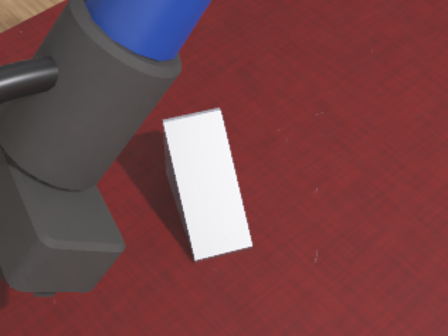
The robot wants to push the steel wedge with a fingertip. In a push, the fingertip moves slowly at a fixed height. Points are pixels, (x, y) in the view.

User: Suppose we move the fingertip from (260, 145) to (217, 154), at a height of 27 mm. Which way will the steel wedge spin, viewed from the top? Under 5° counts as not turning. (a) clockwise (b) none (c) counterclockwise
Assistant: c
